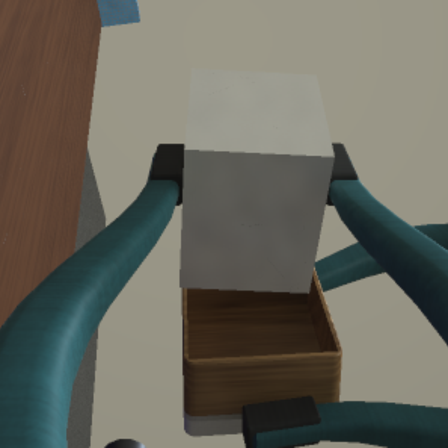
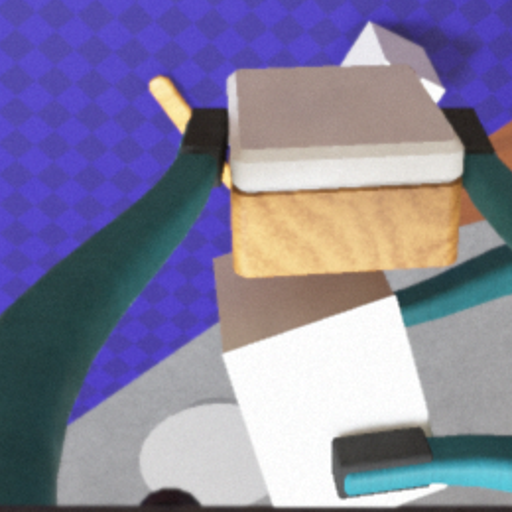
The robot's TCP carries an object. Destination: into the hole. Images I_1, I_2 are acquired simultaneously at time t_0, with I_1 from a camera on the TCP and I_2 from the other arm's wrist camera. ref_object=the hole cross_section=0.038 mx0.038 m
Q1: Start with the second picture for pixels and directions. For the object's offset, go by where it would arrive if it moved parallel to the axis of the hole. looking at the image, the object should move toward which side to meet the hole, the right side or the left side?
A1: the right side

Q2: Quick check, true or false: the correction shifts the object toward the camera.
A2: True

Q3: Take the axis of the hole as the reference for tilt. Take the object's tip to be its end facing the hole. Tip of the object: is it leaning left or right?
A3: Left.
